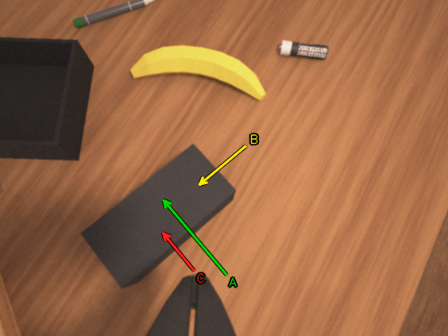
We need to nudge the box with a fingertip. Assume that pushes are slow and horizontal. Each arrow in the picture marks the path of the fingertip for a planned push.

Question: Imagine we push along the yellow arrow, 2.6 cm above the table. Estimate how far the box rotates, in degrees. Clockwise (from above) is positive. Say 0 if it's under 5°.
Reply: 0
